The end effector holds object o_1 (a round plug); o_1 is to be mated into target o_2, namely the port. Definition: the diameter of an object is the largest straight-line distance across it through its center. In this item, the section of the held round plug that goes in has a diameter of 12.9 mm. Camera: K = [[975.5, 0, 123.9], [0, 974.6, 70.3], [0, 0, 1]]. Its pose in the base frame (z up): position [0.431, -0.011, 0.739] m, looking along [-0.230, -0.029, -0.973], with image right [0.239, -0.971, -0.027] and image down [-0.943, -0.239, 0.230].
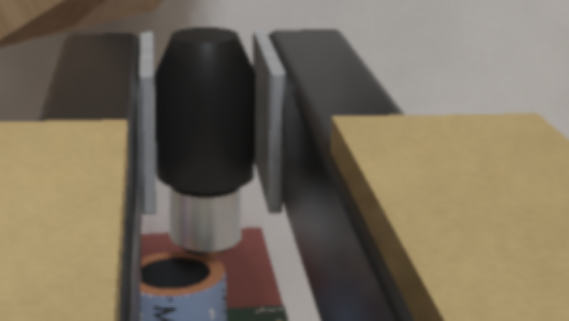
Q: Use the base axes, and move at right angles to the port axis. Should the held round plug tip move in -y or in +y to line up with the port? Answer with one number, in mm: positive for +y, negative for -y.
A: 5.8

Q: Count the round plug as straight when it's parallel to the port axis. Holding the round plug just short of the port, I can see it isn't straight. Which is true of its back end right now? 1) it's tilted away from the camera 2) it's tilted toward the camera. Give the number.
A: 2

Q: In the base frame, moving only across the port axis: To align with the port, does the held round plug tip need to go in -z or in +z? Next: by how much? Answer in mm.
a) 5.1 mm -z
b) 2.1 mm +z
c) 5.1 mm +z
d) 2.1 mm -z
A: c

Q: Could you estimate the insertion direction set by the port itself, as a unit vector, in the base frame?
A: [-0.95, -0.31, 0.00]

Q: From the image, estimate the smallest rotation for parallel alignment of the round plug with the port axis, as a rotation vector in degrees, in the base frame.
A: [-1, 3, 3]

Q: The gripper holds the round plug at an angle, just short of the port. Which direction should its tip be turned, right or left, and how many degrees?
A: Right, 3 degrees

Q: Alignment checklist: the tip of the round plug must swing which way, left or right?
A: right

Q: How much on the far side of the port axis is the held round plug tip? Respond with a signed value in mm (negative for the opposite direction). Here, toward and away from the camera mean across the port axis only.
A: 5.1

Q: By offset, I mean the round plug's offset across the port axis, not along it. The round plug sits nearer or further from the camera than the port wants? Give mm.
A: Further, 5.1 mm.

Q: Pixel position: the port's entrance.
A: (173, 272)

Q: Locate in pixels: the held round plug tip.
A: (205, 244)

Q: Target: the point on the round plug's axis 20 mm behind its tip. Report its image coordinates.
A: (205, 141)

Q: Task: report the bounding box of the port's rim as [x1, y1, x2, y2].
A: [137, 257, 210, 289]

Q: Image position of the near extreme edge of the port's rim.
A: (174, 289)

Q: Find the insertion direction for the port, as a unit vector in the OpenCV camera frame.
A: [0.08, 0.97, 0.23]

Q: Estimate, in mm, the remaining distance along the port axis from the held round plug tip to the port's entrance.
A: 2.8 mm

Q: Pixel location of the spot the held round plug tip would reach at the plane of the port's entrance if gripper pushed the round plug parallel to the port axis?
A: (206, 258)

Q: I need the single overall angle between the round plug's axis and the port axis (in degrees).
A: 4 deg
